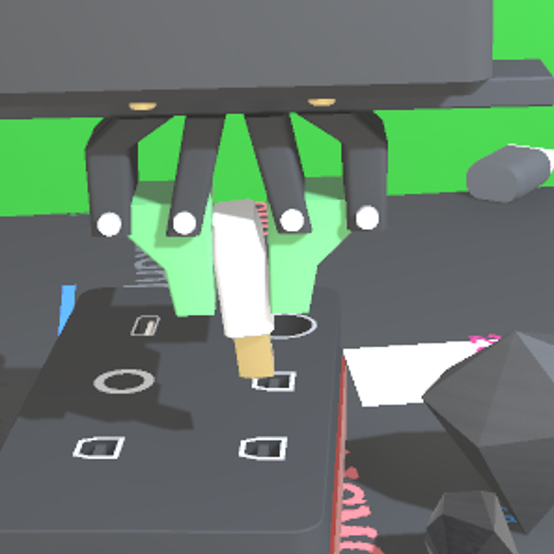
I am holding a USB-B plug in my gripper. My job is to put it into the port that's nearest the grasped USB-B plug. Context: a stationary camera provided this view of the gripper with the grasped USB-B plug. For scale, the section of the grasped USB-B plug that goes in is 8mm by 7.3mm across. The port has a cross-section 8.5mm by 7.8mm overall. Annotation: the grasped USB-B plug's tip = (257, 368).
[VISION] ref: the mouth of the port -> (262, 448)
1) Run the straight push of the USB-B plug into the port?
No. Swing the USB-B plug's top 6° right and 9° to the far side, pivoting on its lower end. Turn it 3° clockwise, as seen from its top. Move the USB-B plug 0.7 mm right and 2.2 mm to the far side. Then slide it straight in.
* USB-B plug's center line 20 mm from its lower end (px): (245, 288)
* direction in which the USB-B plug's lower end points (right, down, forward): [0.12, 0.89, 0.44]
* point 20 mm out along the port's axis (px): (260, 364)
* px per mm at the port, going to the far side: 2.0
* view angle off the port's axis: 64°
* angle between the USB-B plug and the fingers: 10°
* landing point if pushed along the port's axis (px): (259, 452)
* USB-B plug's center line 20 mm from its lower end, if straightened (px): (254, 281)
